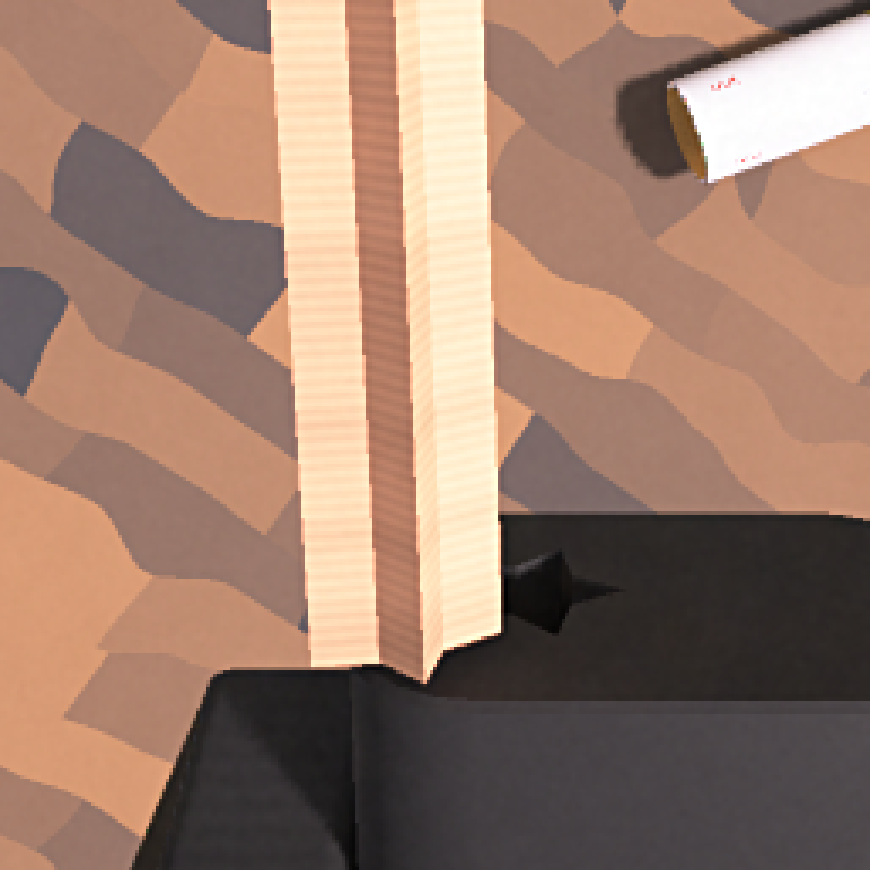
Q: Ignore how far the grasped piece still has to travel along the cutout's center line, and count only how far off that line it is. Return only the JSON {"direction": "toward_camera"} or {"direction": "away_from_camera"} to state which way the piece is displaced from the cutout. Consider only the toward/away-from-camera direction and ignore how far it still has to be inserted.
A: {"direction": "toward_camera"}

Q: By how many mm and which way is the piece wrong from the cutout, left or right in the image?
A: 5.6 mm left

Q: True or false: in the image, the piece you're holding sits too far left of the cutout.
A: True
